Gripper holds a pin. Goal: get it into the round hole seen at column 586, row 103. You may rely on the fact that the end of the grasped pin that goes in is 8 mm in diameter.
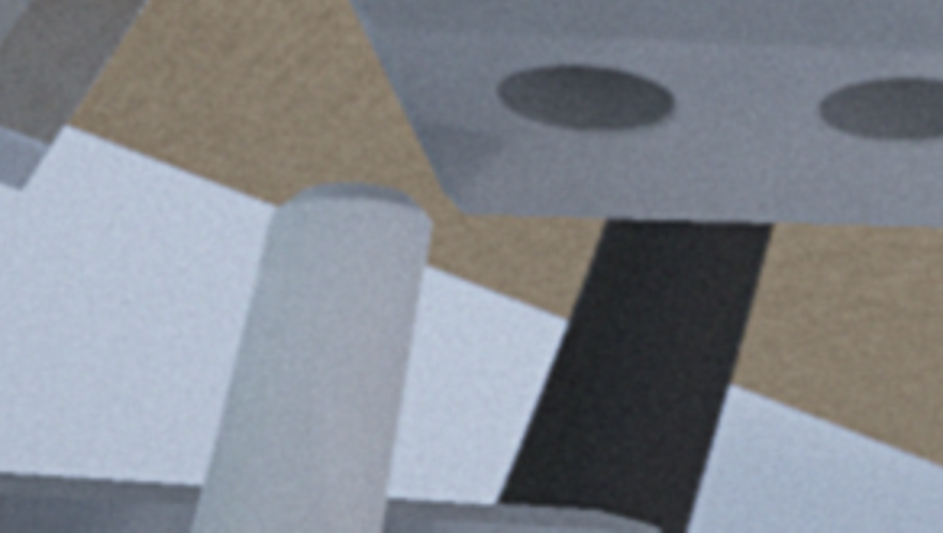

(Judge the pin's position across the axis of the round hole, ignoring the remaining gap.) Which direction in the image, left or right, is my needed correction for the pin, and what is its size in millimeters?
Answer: Right, 10.9 mm

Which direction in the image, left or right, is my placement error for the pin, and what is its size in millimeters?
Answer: Left, 10.9 mm

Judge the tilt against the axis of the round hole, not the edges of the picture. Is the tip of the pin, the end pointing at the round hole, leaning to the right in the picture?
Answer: No

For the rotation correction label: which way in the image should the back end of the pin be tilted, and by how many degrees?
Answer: Left, 3°
